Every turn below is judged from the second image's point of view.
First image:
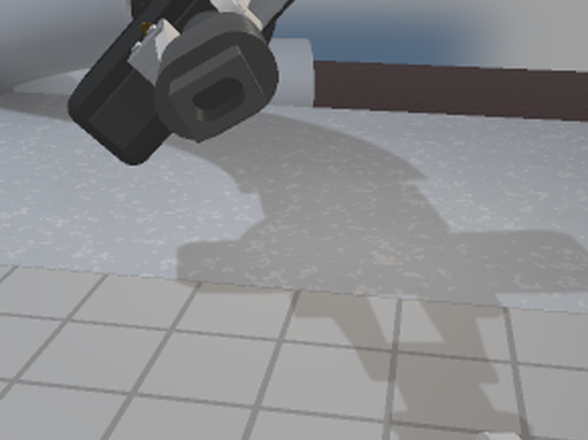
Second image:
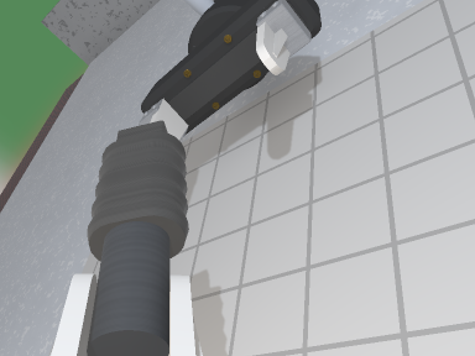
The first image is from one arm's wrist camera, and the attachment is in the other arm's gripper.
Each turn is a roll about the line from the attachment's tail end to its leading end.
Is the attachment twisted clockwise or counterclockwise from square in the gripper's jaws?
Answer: Counterclockwise

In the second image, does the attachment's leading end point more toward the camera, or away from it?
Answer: Away
